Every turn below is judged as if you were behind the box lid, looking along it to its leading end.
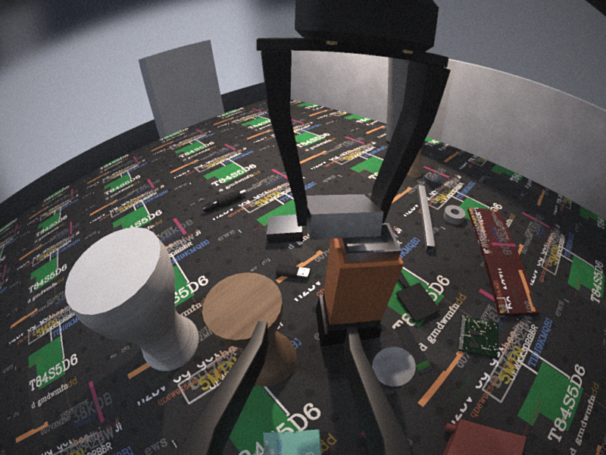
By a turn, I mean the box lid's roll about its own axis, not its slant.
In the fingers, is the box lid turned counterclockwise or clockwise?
counterclockwise
